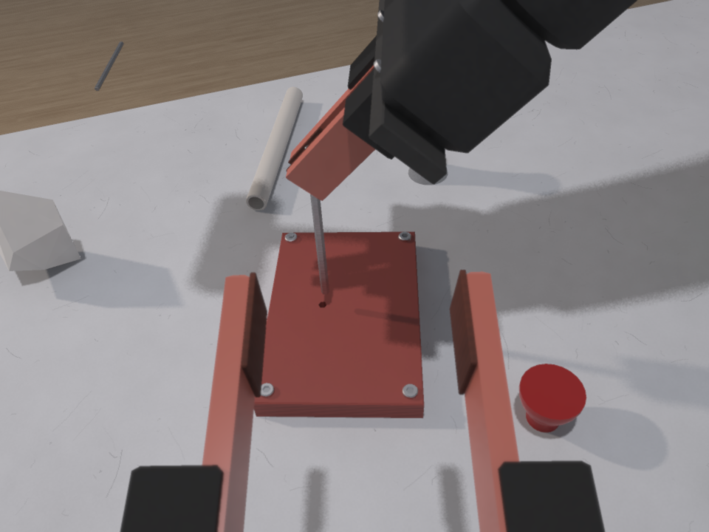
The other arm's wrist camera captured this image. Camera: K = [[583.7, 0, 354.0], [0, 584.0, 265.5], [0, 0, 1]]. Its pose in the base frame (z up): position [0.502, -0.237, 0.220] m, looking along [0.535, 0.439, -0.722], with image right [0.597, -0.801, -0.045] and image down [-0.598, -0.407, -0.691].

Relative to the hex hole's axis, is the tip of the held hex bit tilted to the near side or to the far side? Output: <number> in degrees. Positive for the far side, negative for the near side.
-3
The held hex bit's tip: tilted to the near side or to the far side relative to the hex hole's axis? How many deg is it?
Near side, 3°
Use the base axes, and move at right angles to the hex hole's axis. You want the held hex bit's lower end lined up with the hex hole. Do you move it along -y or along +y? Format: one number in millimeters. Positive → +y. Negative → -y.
+1.9
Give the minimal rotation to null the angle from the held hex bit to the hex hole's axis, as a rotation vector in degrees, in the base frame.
[2, -3, 0]
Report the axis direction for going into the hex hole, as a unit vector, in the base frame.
[0.00, 0.00, -1.00]
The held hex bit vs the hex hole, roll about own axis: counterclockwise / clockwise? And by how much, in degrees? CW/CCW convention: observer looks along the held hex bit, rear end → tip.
Unclear from this view: somewhere between 16° clockwise and 22° counterclockwise. I'd look again from closer, or from another side.
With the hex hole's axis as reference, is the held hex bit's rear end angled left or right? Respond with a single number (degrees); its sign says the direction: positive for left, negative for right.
-1
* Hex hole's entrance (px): (322, 304)
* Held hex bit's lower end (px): (325, 292)
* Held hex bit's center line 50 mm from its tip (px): (315, 203)
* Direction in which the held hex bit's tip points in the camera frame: [0.04, 0.73, 0.68]
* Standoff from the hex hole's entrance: 9.2 mm
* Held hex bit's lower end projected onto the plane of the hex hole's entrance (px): (327, 305)
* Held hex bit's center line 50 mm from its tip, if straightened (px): (315, 208)
